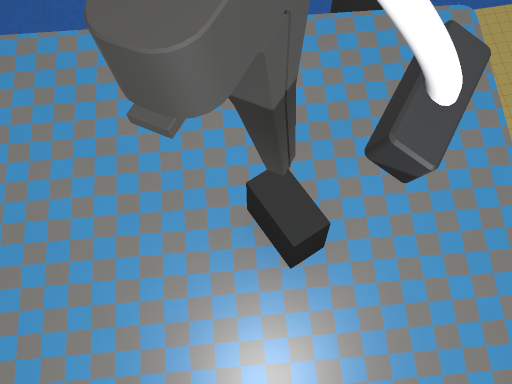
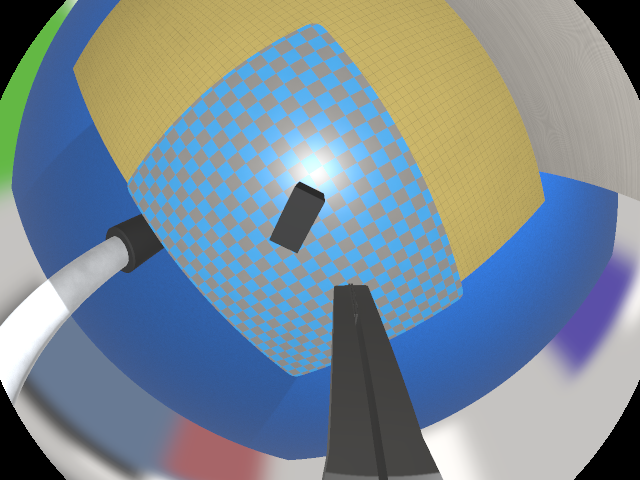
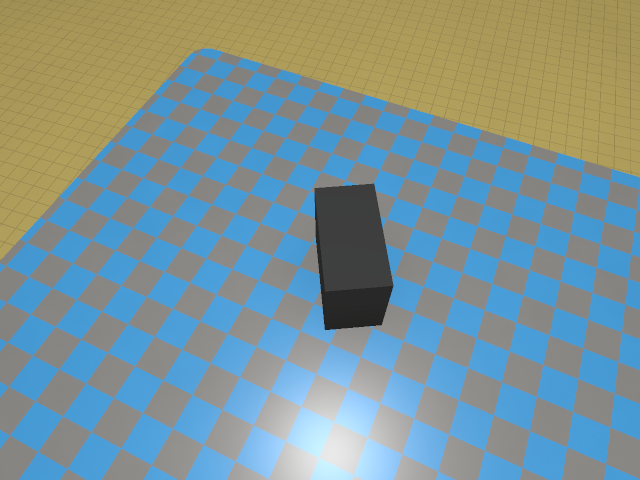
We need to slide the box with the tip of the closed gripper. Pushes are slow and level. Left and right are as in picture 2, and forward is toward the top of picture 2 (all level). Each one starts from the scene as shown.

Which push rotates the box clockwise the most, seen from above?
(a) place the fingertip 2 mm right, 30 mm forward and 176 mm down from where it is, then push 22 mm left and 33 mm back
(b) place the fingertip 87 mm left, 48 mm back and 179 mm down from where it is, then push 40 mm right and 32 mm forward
(a)

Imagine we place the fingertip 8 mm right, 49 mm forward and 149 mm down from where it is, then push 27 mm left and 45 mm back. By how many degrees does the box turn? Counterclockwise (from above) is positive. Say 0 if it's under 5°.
-9

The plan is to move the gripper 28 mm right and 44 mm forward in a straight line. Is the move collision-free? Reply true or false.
true

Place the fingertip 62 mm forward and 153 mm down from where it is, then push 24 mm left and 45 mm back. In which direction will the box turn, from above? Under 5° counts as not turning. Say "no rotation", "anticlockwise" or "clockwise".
no rotation

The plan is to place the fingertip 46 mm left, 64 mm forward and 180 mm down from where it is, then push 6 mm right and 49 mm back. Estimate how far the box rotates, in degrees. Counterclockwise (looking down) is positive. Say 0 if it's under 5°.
-7

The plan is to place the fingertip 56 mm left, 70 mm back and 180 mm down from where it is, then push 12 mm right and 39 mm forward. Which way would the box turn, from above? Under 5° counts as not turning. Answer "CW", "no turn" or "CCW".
no turn

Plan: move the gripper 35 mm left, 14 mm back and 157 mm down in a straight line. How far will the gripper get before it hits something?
About 139 mm

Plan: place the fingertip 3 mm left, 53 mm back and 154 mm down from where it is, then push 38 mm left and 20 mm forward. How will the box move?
It slides, and turns clockwise by about 20° (seen from above).

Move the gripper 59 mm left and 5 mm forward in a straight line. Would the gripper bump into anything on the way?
No.

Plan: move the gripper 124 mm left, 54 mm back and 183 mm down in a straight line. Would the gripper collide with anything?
No.
